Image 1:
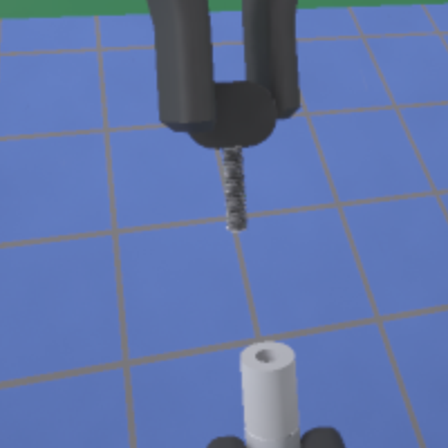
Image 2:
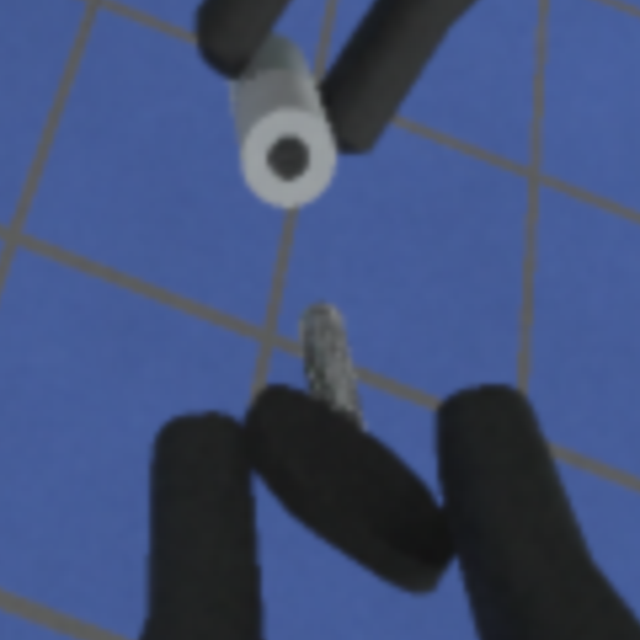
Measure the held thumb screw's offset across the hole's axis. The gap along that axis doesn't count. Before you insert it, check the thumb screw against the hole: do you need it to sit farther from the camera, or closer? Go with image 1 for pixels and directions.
Closer

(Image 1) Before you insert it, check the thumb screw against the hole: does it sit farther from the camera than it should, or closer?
Farther

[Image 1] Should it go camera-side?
Yes.

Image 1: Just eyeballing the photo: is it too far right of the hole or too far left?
It's too far left.

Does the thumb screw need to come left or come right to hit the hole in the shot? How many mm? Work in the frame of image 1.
Right, 3.8 mm

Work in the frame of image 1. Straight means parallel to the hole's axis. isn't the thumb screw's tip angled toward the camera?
yes

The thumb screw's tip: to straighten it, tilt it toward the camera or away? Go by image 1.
Away, by 2°.
